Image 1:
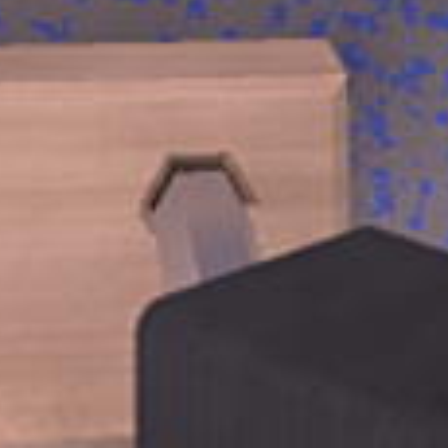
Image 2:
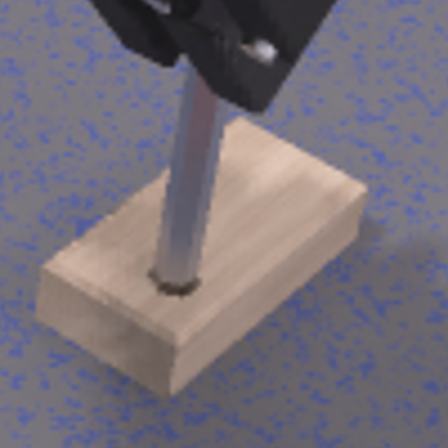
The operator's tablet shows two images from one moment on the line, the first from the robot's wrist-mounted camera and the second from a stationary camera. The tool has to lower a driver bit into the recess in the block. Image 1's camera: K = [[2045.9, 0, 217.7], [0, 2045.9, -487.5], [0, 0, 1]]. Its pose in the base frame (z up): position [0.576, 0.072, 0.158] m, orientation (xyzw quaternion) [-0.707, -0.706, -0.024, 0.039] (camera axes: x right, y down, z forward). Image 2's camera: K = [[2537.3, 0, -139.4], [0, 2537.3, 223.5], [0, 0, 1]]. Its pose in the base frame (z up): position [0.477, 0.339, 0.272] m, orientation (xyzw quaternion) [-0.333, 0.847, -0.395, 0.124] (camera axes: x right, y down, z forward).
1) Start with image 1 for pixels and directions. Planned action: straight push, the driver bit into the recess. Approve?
Yes. It's lined up and straight, so push it straight in.
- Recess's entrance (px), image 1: (199, 208)
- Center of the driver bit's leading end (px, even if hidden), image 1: (199, 212)
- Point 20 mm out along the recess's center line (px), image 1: (224, 311)
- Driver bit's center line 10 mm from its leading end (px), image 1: (212, 261)
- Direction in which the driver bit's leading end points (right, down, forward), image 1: [-0.09, 0.02, 1.00]
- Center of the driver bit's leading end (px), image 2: (174, 273)
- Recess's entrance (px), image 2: (173, 278)
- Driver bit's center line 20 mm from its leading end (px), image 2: (192, 173)
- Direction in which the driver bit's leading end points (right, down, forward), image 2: [-0.05, 0.75, 0.66]
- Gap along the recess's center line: 1 mm
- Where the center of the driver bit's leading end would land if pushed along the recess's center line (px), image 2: (173, 278)
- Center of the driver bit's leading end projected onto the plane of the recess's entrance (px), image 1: (198, 207)
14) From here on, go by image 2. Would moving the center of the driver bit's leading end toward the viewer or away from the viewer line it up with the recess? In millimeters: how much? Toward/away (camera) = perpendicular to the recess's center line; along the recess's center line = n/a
0 mm
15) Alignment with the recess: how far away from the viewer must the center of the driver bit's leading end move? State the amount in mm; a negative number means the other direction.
0
